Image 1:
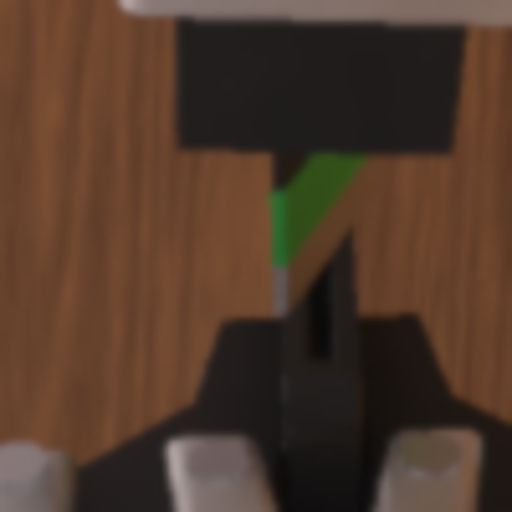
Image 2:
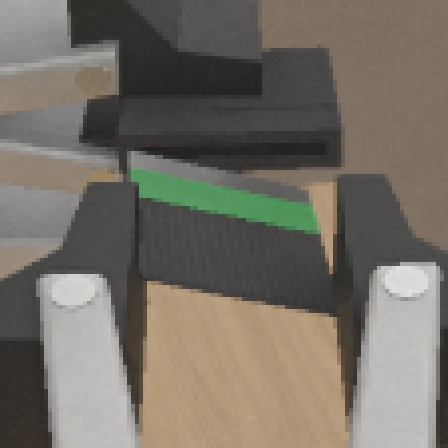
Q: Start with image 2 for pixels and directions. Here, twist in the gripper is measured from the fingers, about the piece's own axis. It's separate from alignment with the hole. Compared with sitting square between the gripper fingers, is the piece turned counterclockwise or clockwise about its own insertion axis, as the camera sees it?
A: Clockwise
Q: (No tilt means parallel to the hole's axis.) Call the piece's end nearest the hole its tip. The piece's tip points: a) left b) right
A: a
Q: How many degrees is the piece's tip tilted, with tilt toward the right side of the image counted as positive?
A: -5.9°
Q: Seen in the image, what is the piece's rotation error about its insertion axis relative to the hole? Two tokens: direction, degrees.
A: clockwise 19.8
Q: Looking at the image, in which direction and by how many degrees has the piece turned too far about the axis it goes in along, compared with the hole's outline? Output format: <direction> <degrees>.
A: clockwise 19.8
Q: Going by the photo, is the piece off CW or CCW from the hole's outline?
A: It's off 19.8° CW.
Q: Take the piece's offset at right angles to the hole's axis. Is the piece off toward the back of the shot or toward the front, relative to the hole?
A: Toward the back
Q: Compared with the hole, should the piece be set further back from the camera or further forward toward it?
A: Further forward
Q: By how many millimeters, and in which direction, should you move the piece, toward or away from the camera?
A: 1 mm toward the camera
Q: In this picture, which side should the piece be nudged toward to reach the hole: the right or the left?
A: It should be nudged toward the right.
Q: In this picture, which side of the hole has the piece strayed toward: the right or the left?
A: It has strayed toward the left.
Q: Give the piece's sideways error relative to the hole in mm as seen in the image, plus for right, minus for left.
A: -1 mm
